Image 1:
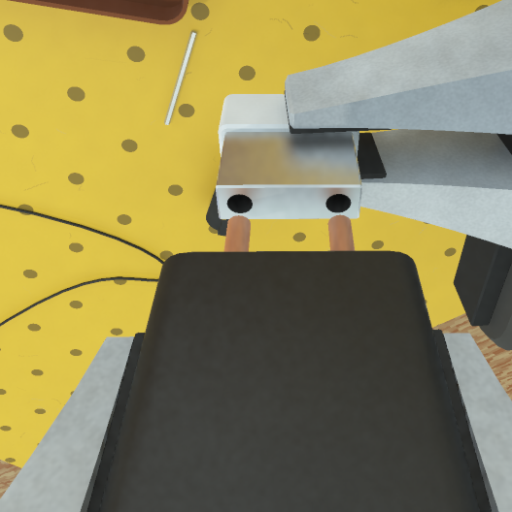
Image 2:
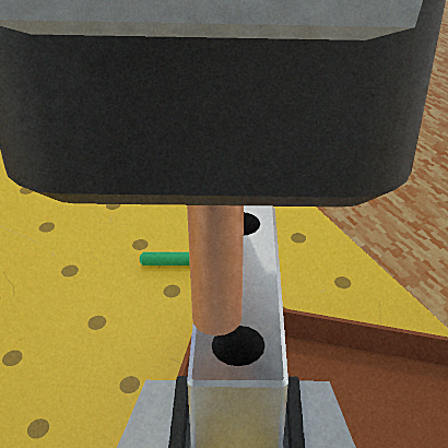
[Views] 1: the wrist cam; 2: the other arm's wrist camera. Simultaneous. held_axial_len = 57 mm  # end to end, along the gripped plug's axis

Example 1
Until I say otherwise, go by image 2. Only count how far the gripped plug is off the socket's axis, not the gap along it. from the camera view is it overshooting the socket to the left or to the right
to the left
